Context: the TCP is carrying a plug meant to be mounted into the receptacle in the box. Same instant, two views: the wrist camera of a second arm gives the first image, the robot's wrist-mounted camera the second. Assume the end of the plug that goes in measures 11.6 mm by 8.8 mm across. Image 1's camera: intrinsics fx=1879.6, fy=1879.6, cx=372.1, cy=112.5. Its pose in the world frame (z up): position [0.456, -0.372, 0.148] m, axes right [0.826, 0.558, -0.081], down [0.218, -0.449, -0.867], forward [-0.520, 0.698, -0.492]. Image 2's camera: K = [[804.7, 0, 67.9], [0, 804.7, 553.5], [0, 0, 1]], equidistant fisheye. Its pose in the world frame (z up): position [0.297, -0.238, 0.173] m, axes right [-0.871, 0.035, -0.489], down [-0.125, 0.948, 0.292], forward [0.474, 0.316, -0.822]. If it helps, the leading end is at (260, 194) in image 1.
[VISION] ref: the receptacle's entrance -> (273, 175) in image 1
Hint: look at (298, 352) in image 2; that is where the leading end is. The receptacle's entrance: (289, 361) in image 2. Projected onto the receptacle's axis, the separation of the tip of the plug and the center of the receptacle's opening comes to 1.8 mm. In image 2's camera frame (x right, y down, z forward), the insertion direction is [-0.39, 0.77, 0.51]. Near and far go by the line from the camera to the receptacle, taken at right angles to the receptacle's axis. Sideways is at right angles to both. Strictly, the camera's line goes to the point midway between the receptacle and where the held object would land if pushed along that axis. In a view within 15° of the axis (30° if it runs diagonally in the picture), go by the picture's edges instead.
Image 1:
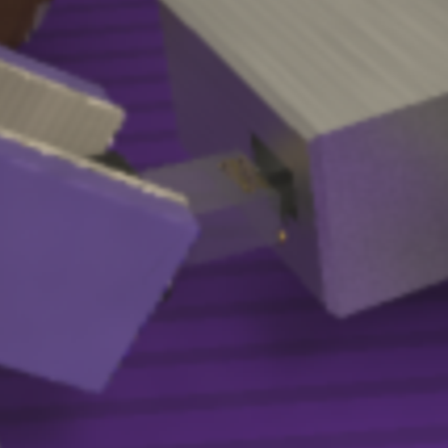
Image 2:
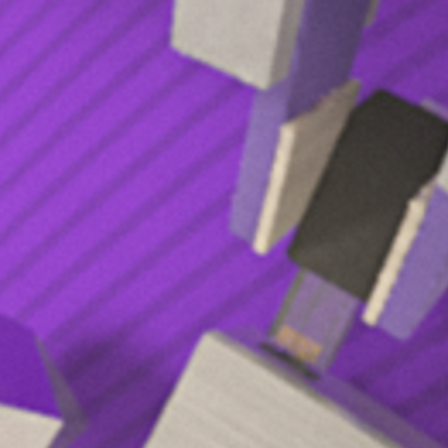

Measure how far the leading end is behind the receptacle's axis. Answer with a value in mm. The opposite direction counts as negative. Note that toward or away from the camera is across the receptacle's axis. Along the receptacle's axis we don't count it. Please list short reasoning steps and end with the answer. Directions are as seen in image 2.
Image 2: leading end at (298, 352), receptacle at (289, 361)
Image 1: leading end at (260, 194), receptacle at (273, 175)
Let g be the gap along the axis, d the offset away from image 2's camera, and s the offset to the right in image 2
s ≈ 0.6 mm
In image 2 it looks 2.2 mm out along the axis: 0.98 g + 0.19 d = 2.2
In image 1 it looks 1.7 mm across the axis (down is positive): 0.92 d - 0.39 s = 1.7
Solving: g = 1.8 mm, d = 2.1 mm
So: 2.1
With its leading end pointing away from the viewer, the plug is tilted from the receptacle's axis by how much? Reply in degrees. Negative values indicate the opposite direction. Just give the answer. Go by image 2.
5
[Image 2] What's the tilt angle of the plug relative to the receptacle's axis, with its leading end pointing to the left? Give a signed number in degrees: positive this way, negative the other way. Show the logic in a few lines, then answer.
Leading end at (298, 352)
30 mm back along its center line: (372, 203)
If it were straight, that would be at (378, 206)
The difference has a component of 6.6 px to the left
At about 5.93 px/mm, that's 6.6 / 5.93 = 1.1 mm
Its rear end leans asin(1.1 / 30) = 2° that way, so its leading end points to the right
So: -2
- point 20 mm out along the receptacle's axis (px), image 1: (116, 227)
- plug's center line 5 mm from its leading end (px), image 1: (222, 204)
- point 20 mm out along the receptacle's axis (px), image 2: (343, 263)
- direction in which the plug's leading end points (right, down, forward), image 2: [-0.32, 0.75, 0.58]
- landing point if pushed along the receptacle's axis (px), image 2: (293, 361)
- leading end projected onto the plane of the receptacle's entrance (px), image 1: (274, 189)
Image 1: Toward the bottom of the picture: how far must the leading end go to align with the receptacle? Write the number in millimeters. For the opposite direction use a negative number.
-1.6
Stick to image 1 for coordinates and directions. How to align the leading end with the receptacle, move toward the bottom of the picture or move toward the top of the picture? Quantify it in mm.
1.6 mm up
